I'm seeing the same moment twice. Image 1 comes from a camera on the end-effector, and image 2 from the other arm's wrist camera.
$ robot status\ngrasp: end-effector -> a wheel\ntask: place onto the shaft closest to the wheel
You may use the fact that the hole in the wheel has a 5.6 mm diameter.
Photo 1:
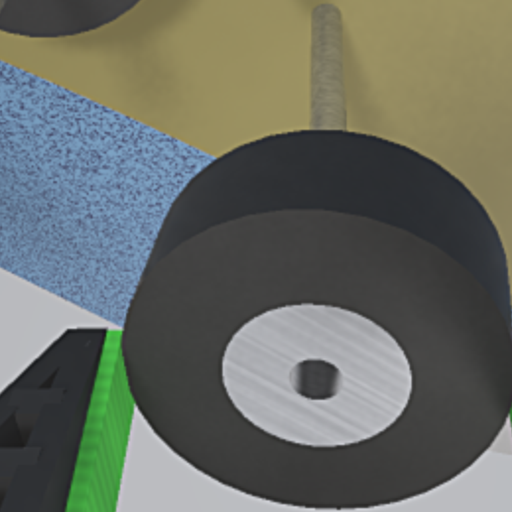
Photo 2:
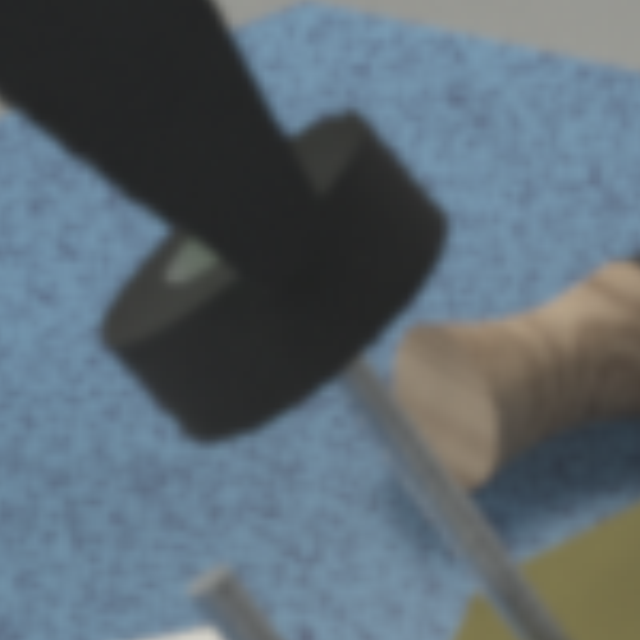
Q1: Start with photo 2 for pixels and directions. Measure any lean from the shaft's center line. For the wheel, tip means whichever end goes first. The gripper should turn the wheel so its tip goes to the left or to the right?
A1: So the tip goes to the left.

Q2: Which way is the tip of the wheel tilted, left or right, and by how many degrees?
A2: Right, 5 degrees

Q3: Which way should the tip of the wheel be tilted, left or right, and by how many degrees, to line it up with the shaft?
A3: Left, 5 degrees

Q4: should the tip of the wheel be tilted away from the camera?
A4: no

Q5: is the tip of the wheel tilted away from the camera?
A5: yes
